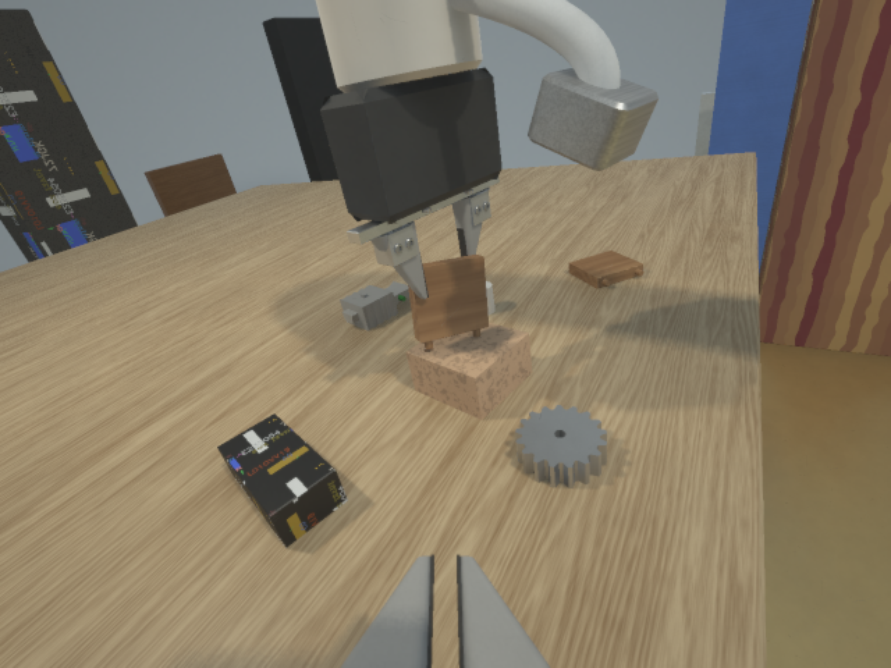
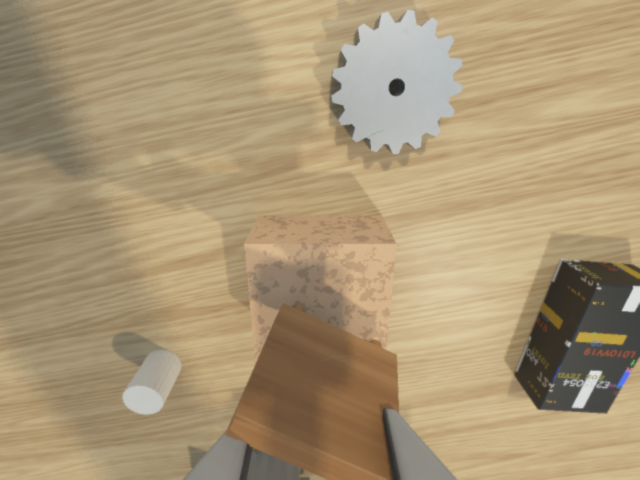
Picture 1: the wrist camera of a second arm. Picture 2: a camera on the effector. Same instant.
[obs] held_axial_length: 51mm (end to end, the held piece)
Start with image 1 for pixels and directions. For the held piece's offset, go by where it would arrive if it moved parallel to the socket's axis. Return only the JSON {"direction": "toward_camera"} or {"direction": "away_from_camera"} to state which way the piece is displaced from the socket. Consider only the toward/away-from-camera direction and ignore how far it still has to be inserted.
{"direction": "toward_camera"}
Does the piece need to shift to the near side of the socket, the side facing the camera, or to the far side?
far
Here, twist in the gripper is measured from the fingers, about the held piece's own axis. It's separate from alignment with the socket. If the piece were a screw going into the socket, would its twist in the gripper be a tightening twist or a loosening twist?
It would be a tightening twist of 23 degrees.
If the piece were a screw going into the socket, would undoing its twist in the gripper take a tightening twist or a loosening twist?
It would take a loosening twist of 23 degrees.
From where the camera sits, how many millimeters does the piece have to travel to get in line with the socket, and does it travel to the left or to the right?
4 mm, to the left
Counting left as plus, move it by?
4 mm
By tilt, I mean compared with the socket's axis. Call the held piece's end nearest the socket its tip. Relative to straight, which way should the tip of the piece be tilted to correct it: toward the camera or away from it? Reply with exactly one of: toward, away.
away
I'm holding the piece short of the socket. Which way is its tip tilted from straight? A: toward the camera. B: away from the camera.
A
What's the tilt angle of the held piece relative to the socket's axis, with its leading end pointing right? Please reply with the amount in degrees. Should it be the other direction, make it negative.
-4
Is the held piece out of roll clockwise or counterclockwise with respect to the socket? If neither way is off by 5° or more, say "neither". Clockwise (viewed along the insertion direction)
clockwise
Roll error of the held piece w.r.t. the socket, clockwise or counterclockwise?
clockwise
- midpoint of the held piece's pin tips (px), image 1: [453, 342]
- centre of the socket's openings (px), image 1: [445, 337]
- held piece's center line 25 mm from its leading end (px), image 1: [449, 303]
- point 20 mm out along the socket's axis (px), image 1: [440, 310]
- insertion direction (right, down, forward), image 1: [0.16, 0.86, 0.49]
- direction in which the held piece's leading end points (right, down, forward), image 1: [0.10, 0.94, 0.34]
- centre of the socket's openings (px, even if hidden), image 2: [322, 345]
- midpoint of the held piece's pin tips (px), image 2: [336, 326]
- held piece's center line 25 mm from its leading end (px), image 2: [327, 378]
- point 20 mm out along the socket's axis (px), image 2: [322, 384]
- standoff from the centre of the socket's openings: 3 mm
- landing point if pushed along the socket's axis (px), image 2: [336, 322]
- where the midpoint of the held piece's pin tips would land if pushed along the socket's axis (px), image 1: [454, 345]
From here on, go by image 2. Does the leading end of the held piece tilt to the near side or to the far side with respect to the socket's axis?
near side
